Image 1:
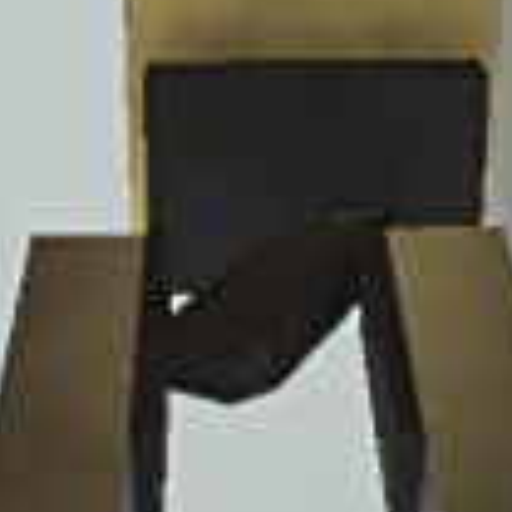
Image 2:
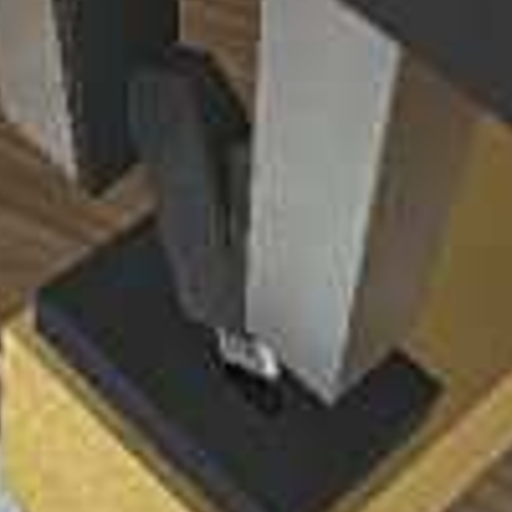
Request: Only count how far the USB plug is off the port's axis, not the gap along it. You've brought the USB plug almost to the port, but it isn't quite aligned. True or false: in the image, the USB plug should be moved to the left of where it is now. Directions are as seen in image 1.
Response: False
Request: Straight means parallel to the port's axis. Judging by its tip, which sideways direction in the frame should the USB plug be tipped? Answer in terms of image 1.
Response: Left
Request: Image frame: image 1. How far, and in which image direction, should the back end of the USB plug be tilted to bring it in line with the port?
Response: 27° to the right
